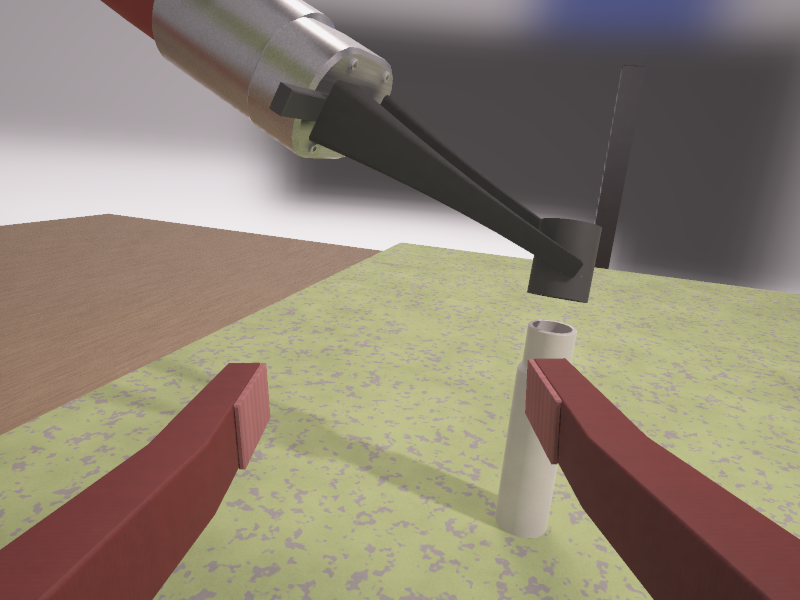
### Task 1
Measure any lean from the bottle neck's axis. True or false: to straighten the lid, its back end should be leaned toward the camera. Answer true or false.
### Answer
true
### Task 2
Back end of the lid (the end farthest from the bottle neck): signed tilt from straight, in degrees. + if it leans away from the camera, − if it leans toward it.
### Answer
14.3°
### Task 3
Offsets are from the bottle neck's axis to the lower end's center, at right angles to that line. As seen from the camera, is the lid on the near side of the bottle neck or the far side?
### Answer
near
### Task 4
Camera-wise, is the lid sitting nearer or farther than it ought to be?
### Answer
nearer
